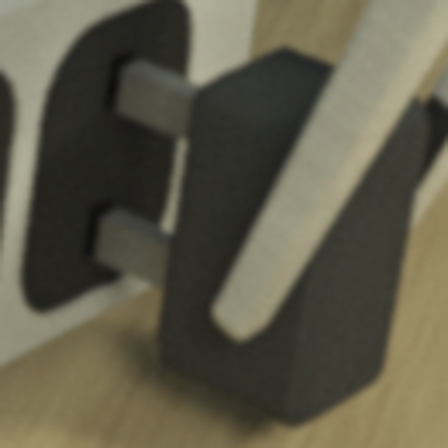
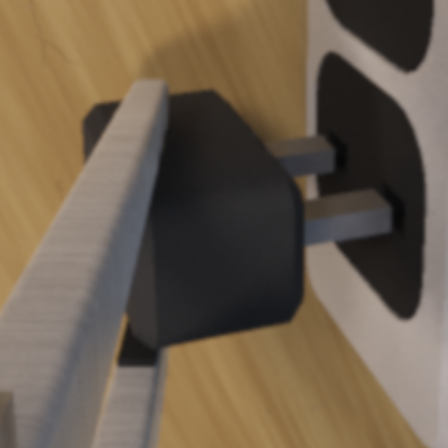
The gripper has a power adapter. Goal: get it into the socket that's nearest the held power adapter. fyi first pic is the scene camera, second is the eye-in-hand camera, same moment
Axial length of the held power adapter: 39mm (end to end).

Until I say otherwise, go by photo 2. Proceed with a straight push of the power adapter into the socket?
Yes. It's lined up and straight, so guide it straight in.
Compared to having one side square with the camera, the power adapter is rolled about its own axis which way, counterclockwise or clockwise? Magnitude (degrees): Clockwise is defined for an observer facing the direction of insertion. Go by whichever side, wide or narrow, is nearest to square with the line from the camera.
clockwise, 27 deg
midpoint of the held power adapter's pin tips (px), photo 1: (115, 159)
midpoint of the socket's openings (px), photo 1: (108, 154)
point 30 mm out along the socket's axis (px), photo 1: (299, 238)
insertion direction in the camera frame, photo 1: [-0.73, -0.31, 0.62]
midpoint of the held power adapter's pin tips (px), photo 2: (355, 179)
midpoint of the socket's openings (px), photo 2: (363, 179)
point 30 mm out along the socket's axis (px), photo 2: (176, 208)
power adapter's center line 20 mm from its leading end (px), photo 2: (233, 198)
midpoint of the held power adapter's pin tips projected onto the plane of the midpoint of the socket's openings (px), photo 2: (363, 178)
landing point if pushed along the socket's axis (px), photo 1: (107, 156)
